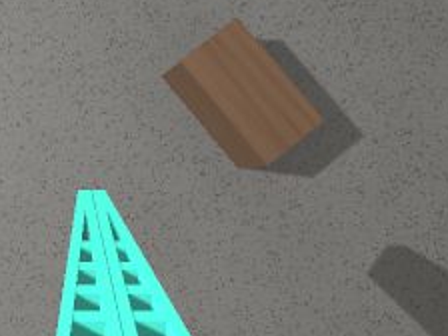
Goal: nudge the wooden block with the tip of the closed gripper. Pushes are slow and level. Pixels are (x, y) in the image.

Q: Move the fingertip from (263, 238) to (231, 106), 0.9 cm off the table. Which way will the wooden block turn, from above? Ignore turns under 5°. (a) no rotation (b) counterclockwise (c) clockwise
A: a

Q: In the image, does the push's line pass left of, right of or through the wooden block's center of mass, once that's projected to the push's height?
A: Through it

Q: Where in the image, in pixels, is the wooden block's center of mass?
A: (236, 96)

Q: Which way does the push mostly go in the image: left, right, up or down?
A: up
